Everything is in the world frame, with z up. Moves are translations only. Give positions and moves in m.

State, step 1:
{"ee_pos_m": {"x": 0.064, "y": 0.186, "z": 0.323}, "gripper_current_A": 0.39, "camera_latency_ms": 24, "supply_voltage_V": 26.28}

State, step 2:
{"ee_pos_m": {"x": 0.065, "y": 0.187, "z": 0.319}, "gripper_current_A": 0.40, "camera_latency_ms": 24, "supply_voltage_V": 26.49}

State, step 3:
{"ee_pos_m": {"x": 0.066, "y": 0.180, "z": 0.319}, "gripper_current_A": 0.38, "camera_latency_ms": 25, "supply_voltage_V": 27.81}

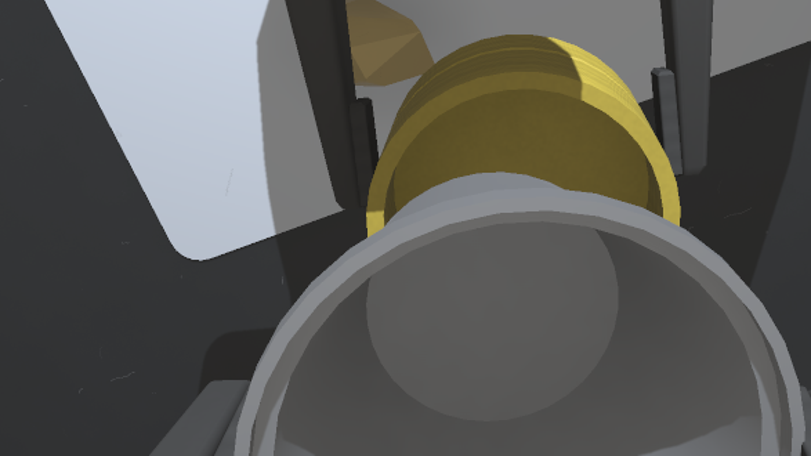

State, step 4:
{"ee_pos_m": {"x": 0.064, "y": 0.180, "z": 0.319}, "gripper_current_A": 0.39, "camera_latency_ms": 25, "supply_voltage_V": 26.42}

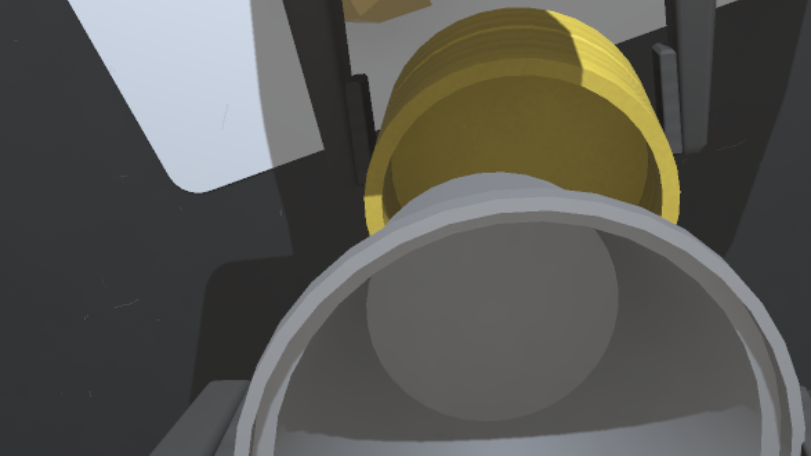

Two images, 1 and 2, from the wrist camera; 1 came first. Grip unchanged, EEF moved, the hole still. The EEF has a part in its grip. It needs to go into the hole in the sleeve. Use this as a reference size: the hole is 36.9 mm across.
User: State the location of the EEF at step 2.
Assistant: {"x": 0.065, "y": 0.187, "z": 0.319}
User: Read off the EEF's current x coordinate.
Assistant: 0.064
